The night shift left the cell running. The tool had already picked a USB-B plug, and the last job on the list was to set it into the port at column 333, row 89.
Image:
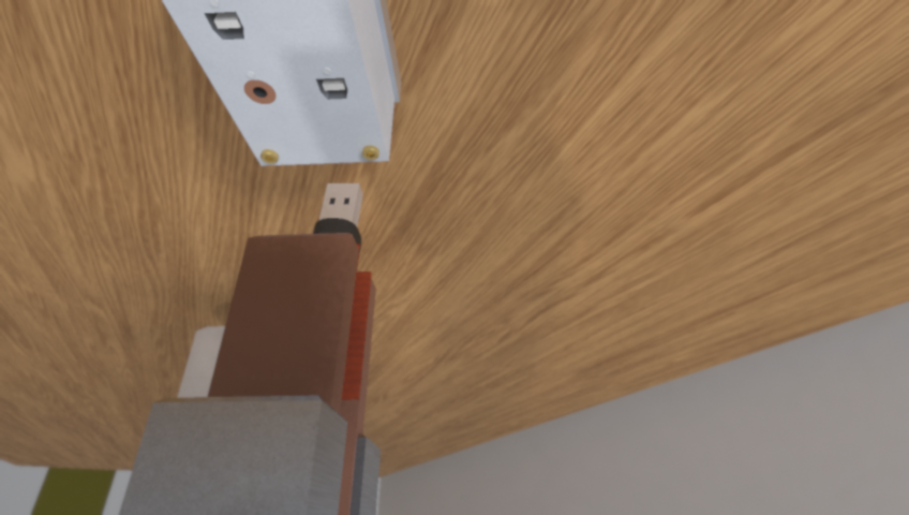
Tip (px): [347, 192]
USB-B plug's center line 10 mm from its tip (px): [340, 224]
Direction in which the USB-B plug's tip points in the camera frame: [0.05, -0.86, 0.51]
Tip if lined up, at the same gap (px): [312, 202]
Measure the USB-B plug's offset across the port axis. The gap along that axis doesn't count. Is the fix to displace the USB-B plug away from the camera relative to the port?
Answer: Yes
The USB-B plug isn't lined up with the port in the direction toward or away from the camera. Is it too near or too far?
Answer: Too near
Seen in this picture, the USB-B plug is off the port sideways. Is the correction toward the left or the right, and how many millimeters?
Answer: Toward the left, 8 mm
